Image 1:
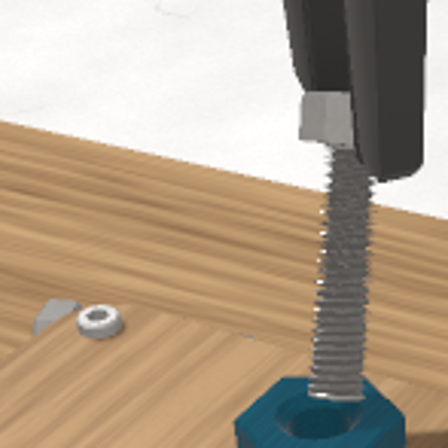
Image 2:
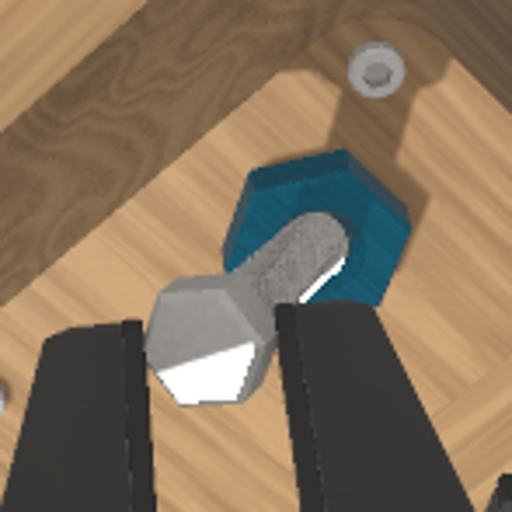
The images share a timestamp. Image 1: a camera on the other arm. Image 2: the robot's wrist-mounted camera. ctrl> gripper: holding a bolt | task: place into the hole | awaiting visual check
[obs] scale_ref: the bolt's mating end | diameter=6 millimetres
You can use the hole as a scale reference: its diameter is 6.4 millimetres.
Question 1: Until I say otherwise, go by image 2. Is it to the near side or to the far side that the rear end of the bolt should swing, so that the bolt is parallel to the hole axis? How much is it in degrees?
far side, 20°
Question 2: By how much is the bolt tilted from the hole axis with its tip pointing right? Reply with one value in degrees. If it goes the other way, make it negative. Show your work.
Tip at (317, 243)
20 mm back along its center line: (241, 312)
If it were straight, that would be at (341, 376)
The difference has a component of 86.7 px left
At about 12.3 px/mm, that's 86.7 / 12.3 = 7.0 mm
Its rear end leans asin(7.0 / 20) = 20° that way, so its tip points right
Answer: 20
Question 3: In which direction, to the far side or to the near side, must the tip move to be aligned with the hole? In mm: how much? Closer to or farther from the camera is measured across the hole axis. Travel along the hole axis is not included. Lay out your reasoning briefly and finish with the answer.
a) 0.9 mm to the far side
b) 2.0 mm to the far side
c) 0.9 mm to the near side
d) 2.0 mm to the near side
Image 2: tip at (317, 243), hole at (318, 252)
Image 1: tip at (335, 397), hole at (318, 414)
Let g be the gap along the axis, d the offset away from image 2's camera, and s the offset to the right in image 2
s ≈ 0.1 mm
In image 2 it looks -0.8 mm out along the axis: 0.55 g + 0.83 d = -0.8
In image 1 it looks 1.6 mm out along the axis: 0.83 g - 0.2 d - 0.52 s = 1.6
Solving: g = 1.5 mm, d = -2.0 mm
Answer: b
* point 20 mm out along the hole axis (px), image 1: (300, 239)
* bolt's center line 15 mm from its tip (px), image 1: (346, 247)
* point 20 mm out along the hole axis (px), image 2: (342, 385)
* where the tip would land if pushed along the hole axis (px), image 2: (316, 234)
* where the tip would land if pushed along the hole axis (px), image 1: (336, 409)
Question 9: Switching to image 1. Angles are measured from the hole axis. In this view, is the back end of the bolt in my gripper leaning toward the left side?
No
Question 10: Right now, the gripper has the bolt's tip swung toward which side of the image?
Left
